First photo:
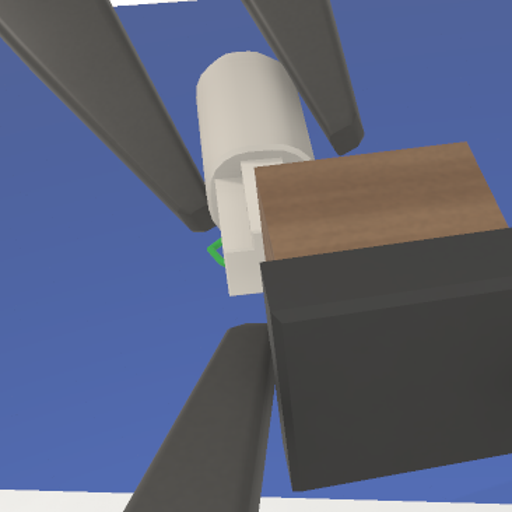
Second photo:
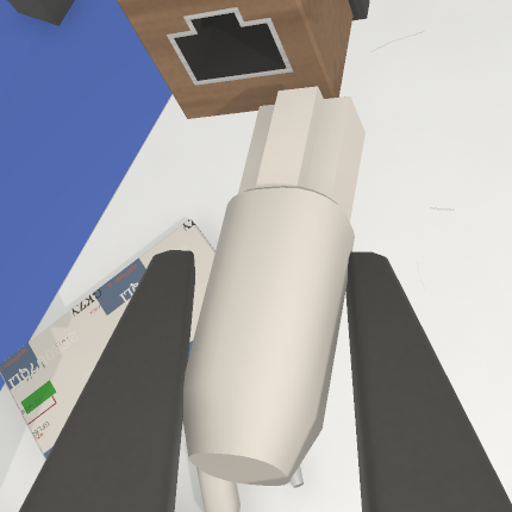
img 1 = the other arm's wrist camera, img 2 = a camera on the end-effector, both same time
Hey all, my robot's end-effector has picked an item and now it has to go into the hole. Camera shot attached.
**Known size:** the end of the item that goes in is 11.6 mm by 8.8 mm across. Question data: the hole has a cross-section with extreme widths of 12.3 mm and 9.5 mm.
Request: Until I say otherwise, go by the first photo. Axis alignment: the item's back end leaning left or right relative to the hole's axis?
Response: Right
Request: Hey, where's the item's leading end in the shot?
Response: (277, 269)
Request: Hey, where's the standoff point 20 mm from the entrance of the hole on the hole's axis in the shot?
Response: (330, 134)
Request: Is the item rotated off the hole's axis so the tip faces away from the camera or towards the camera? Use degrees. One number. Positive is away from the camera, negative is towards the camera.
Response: -2.5
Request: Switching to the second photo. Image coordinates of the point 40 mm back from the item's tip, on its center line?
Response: (248, 425)
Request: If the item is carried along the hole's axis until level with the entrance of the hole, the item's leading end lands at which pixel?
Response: (318, 86)
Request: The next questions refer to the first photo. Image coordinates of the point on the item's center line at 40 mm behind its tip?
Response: (247, 99)
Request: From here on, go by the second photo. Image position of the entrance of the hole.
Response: (230, 53)
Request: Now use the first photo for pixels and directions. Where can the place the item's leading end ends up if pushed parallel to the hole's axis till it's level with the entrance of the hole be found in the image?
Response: (284, 299)
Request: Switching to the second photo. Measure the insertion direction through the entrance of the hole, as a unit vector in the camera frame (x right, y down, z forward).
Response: [0.16, -0.86, 0.48]
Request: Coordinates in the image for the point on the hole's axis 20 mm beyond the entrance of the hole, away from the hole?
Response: (196, 182)
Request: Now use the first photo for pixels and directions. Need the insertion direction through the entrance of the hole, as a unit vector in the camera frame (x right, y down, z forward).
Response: [0.24, 0.72, -0.65]
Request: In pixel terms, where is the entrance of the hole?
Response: (364, 235)
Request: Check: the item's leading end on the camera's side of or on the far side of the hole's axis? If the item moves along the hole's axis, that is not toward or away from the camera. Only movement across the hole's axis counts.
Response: Far side
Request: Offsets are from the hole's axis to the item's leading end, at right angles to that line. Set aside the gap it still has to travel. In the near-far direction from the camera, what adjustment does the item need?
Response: Move it nearer the camera.
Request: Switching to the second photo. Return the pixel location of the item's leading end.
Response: (313, 117)
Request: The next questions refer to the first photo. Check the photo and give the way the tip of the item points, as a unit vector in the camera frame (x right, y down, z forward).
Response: [0.21, 0.70, -0.69]
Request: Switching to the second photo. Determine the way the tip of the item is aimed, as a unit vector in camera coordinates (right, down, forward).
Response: [0.18, -0.88, 0.44]
